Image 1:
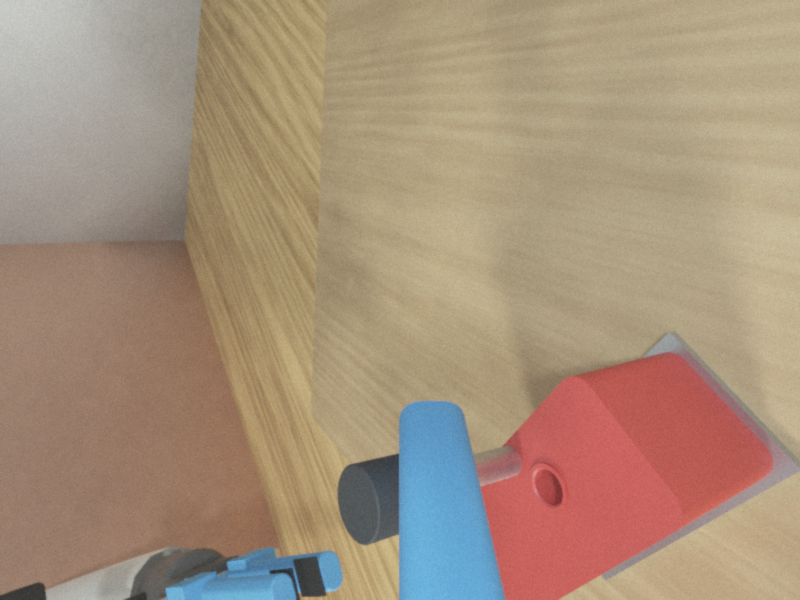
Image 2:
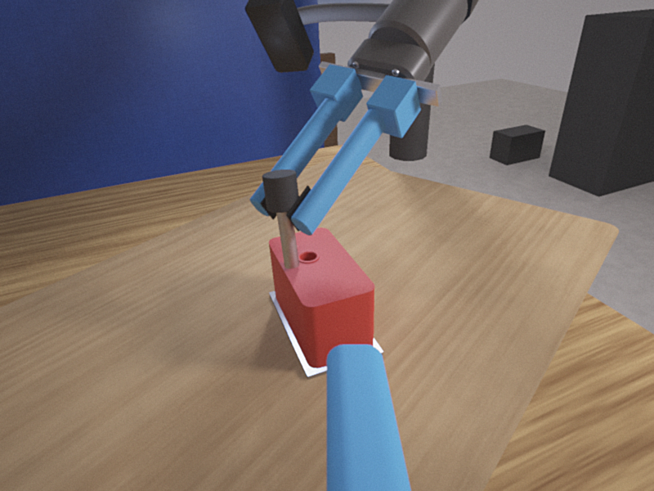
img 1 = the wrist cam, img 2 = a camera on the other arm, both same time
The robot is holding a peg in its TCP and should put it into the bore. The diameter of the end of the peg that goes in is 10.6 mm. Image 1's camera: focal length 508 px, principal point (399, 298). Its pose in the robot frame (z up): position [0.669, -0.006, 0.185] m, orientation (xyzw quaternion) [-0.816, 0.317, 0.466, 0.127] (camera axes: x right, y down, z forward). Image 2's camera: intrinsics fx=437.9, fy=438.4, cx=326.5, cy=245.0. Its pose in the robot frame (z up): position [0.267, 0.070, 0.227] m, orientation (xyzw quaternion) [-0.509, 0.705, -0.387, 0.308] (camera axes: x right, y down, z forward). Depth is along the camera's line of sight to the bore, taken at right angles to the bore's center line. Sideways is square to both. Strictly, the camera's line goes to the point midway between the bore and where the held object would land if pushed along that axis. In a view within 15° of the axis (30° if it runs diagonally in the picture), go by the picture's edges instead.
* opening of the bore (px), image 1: (547, 487)
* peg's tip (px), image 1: (510, 460)
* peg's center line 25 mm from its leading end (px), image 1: (460, 474)
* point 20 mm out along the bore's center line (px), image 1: (503, 505)
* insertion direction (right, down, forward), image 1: [0.84, -0.09, 0.53]
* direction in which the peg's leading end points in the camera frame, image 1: [0.79, 0.01, 0.61]
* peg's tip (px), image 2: (292, 265)
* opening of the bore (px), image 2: (308, 256)
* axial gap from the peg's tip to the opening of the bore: 0.8 mm
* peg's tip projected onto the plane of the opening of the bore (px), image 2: (292, 266)
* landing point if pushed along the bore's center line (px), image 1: (511, 460)
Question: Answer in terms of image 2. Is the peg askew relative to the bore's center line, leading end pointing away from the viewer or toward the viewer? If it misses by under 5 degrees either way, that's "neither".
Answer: toward
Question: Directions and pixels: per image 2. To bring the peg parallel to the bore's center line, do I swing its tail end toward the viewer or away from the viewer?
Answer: toward
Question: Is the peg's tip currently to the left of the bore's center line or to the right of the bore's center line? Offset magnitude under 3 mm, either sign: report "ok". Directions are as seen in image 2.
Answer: left
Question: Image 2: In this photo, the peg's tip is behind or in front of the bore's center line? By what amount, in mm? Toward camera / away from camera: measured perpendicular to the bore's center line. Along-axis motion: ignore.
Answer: 11.6 mm in front
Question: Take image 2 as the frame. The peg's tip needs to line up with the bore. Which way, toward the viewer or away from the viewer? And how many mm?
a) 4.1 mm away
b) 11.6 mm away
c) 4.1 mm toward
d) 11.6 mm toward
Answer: b
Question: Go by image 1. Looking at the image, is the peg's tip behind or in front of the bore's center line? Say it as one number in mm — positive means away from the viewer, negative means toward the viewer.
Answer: 11.2
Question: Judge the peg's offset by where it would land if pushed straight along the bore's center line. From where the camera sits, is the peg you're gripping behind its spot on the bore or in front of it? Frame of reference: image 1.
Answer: Behind
